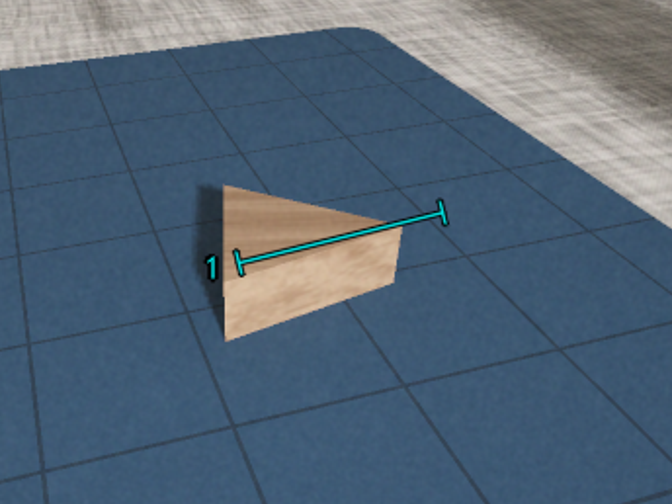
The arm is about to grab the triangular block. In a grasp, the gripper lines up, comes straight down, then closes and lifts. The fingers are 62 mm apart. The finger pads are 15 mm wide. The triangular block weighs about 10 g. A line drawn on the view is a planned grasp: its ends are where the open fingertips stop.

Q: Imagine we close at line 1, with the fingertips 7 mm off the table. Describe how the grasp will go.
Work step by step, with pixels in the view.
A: Open fingertips: (238, 262) and (442, 212)
Way in: a finger hits the triangular block at (226, 248).
Answer: A finger hits the triangular block on the way in.
